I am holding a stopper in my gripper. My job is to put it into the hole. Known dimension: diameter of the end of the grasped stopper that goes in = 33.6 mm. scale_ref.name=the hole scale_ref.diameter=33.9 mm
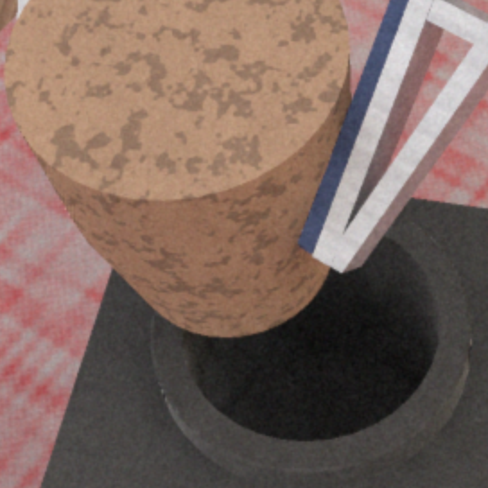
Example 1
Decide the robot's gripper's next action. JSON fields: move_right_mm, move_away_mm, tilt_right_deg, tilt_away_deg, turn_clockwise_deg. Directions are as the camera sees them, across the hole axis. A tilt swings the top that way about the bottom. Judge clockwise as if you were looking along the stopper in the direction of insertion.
{"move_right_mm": 8.0, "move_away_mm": -8.7, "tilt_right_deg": 2, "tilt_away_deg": 2, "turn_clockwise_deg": 0}

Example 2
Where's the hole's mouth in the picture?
(310, 324)

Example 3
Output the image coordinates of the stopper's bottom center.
(233, 247)

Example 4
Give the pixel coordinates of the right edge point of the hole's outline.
(436, 301)

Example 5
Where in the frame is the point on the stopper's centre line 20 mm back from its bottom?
(206, 156)

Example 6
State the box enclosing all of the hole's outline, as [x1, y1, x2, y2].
[182, 217, 439, 441]

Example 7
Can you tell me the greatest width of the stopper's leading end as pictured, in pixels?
203

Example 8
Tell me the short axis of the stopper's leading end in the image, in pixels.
172

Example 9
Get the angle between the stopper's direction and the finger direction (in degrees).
45

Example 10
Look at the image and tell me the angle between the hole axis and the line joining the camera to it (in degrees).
30

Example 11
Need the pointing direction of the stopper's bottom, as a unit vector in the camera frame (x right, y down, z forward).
[0.04, 0.40, 0.91]

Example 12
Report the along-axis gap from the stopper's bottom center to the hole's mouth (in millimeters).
7.9

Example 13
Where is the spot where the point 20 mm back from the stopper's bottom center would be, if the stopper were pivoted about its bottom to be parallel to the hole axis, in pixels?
(211, 150)

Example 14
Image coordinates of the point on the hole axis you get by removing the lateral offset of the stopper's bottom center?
(306, 293)

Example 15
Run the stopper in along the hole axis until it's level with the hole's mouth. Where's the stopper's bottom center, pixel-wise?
(240, 279)
